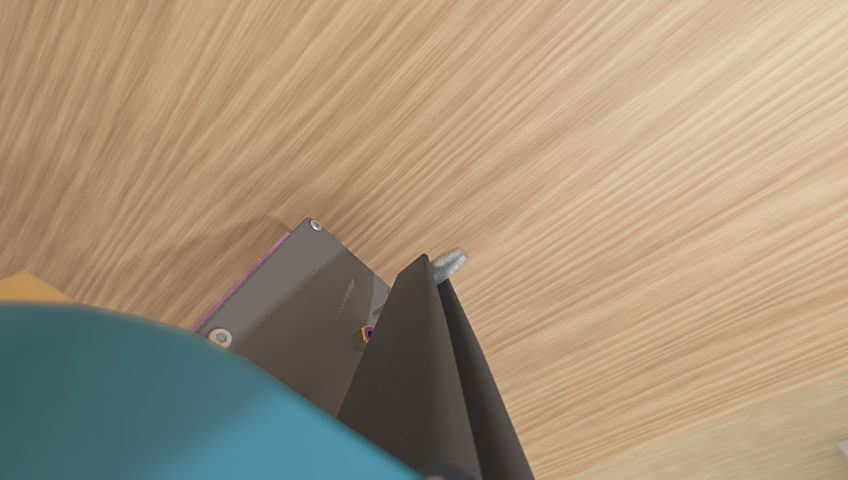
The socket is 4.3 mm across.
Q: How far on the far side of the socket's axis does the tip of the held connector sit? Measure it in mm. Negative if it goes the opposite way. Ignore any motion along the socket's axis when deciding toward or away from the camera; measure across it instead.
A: 8.5
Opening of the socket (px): (371, 335)
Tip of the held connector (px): (375, 316)
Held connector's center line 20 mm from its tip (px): (409, 291)
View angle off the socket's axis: 53°
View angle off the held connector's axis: 55°
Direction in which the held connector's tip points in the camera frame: [-0.74, 0.58, 0.35]

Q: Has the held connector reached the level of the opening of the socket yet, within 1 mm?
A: Yes
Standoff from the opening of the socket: 0.2 mm
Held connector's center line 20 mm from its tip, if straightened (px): (409, 291)
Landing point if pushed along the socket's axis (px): (374, 316)
